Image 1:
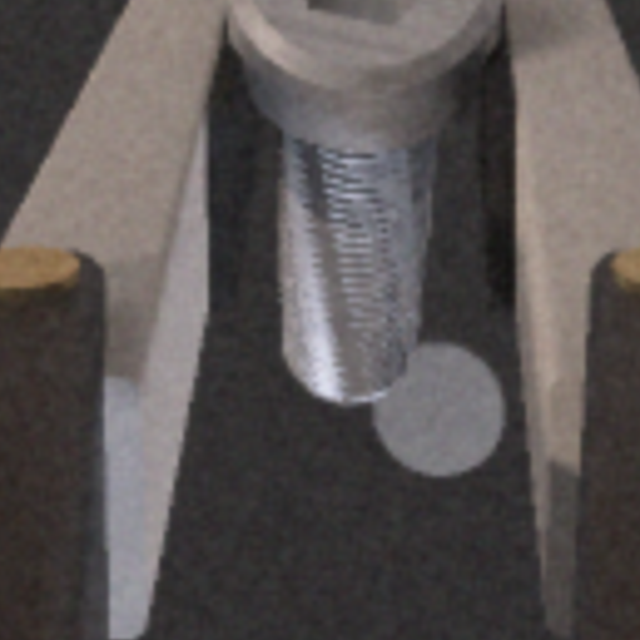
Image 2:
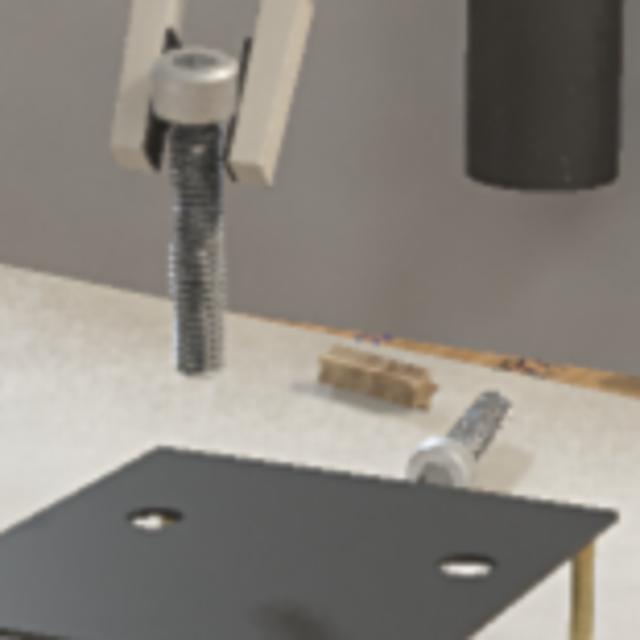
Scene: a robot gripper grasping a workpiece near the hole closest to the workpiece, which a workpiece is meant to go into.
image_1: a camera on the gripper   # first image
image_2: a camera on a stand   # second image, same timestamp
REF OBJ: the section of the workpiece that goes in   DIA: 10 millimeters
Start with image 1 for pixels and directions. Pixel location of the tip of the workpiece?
[349, 342]

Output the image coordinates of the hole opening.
[440, 406]

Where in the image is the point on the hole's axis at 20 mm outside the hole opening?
[463, 368]

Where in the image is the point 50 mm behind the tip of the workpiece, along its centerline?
[362, 46]

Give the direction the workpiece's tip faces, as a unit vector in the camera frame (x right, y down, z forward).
[-0.04, 0.53, 0.85]

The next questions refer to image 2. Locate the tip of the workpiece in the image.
[199, 368]

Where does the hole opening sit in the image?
[154, 516]

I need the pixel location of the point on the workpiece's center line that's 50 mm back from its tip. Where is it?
[195, 120]

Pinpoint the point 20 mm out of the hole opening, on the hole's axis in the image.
[152, 417]

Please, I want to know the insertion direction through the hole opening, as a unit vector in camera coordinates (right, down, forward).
[-0.02, 0.94, 0.33]

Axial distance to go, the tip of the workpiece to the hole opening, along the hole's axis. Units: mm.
30.3 mm

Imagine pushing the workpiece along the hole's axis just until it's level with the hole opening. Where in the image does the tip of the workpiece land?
[202, 519]

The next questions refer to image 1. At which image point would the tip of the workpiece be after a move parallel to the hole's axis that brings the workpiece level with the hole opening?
[328, 403]

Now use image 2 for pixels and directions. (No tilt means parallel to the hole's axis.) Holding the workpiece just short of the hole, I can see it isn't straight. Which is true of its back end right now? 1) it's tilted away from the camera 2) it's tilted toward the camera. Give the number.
2

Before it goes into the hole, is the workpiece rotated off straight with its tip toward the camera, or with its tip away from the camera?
It's rotated with its tip away from the camera.

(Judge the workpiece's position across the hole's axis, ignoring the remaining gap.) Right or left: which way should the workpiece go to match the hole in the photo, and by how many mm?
Left, 9.1 mm

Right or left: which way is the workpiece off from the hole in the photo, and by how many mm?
Right, 9.1 mm

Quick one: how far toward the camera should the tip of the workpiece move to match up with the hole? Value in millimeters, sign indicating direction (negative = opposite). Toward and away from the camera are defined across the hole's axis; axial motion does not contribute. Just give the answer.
-2.5

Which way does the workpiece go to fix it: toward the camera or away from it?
Away from the camera, 2.5 mm.

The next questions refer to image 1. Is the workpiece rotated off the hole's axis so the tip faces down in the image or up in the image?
down

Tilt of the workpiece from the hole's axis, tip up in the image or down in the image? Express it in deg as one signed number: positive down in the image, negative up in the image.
10

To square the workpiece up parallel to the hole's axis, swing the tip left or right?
left

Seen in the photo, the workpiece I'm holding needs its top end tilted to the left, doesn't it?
No
